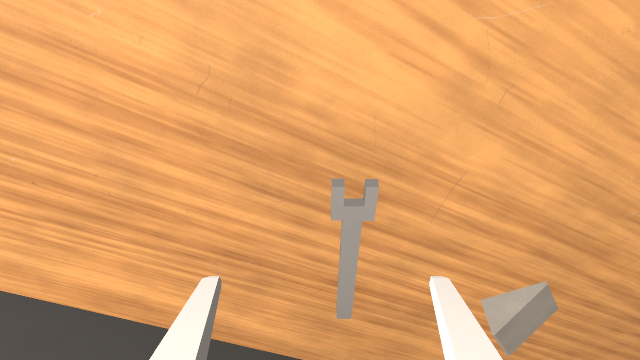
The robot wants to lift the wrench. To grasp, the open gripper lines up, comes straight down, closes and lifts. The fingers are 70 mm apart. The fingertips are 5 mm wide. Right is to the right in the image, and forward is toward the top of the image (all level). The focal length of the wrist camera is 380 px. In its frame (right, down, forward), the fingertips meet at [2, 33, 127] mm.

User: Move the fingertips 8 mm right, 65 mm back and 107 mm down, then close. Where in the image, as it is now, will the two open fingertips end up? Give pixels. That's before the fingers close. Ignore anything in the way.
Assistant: [282, 198] and [389, 198]

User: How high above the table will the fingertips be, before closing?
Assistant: 6 mm

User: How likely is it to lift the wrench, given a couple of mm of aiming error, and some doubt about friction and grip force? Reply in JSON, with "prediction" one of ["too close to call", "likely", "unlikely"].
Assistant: {"prediction": "too close to call"}
